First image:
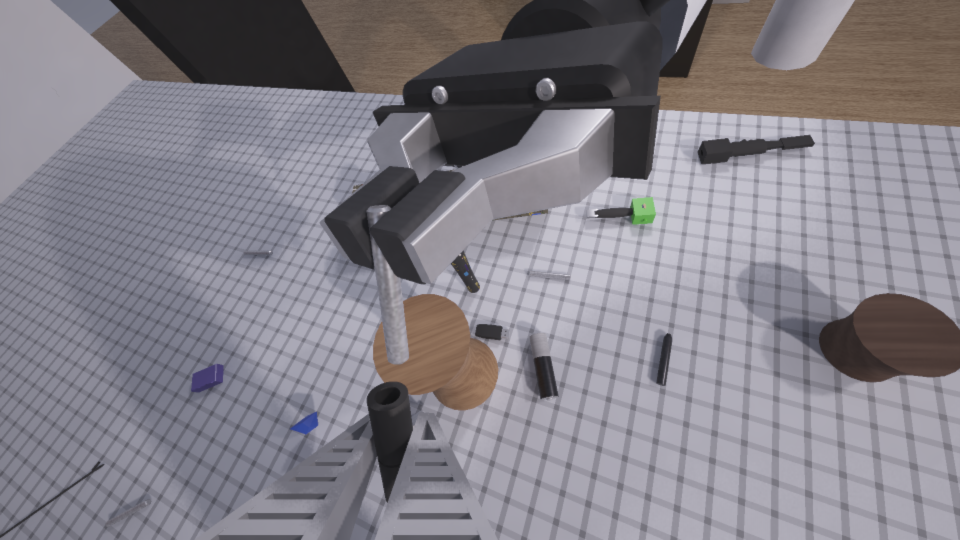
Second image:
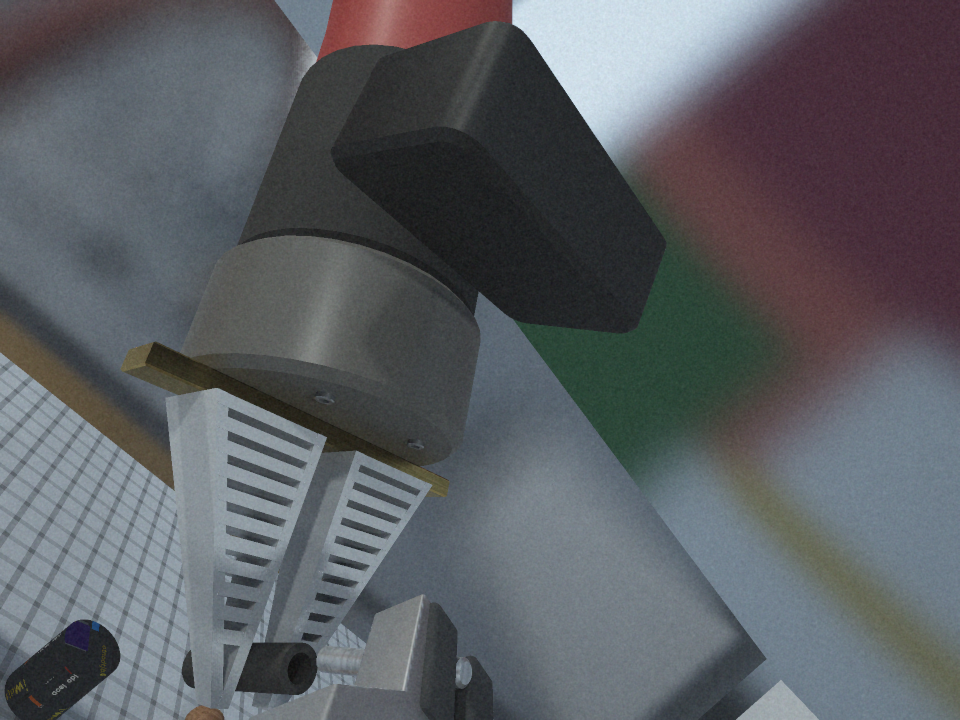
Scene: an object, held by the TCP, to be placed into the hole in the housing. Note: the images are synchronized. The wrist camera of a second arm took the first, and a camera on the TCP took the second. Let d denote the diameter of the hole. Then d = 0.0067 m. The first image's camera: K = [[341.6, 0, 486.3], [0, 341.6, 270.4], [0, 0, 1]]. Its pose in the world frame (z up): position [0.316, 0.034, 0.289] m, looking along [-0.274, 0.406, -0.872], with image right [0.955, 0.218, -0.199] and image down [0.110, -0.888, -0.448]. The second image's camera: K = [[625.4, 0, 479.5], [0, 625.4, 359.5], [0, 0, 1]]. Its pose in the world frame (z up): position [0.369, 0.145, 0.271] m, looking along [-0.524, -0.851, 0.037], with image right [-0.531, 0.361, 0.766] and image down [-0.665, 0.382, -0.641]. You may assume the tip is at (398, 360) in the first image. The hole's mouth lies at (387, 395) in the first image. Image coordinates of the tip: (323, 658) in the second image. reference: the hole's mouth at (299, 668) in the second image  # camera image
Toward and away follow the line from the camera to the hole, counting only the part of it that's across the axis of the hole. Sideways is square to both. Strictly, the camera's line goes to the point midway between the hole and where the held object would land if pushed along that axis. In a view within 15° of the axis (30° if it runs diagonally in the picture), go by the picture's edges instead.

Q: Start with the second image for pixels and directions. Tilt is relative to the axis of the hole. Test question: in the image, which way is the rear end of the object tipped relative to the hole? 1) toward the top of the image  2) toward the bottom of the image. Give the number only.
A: 2
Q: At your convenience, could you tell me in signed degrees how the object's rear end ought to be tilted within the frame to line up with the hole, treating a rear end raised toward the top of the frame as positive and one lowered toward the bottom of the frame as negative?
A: +3°
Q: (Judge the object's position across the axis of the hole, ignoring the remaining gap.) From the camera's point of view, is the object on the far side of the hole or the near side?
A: The near side
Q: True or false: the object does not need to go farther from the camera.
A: False
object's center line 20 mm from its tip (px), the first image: (389, 285)
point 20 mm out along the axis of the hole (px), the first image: (377, 331)
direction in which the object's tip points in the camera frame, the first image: [0.02, 0.94, 0.35]
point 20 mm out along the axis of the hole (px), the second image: (362, 670)
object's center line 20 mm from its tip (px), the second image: (393, 665)
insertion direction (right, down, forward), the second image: [-0.82, 0.24, 0.53]
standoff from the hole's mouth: 12.8 mm
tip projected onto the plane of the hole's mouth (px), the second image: (284, 658)
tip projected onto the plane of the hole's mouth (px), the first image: (404, 400)
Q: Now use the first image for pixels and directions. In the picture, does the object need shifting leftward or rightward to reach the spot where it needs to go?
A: It needs shifting leftward.
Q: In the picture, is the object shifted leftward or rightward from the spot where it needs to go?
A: It's shifted rightward.
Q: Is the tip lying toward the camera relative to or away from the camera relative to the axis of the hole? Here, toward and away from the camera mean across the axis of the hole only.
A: toward
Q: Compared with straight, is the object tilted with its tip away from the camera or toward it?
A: It's tilted with its tip toward the camera.
